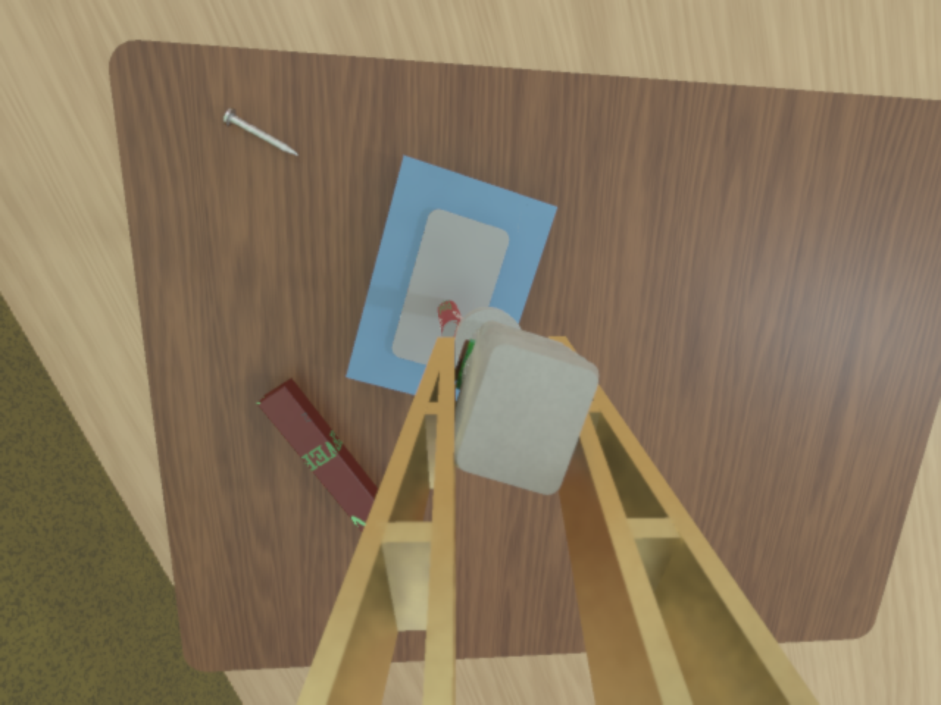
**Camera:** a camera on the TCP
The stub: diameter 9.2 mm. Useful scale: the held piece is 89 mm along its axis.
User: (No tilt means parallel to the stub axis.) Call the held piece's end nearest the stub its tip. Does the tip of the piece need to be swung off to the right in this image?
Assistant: No.

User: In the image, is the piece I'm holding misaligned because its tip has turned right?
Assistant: Yes

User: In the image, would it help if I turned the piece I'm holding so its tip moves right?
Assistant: No

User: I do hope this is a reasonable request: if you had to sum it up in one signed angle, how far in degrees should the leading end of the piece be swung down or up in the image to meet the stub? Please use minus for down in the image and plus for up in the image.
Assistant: +5°

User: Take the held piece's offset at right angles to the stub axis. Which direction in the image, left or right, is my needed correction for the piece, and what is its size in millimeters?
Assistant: Left, 9 mm

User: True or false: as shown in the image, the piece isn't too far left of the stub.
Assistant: True

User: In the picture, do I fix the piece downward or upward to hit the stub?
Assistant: Fix it downward in the picture.

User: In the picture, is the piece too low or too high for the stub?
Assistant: It's too high in the picture.
